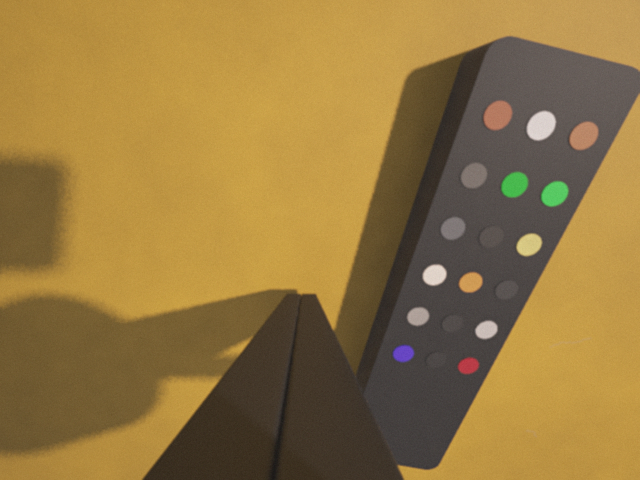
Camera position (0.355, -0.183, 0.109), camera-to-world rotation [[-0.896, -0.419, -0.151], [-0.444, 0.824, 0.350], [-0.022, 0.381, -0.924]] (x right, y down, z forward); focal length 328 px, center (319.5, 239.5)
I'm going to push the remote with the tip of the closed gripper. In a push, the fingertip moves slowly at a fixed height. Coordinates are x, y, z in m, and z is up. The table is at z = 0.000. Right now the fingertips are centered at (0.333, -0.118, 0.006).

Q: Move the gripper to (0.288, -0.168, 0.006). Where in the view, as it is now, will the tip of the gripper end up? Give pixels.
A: (487, 244)

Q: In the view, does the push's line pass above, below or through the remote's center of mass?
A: Above it

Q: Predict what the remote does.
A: It slides, and turns clockwise by about 20° (seen from above).
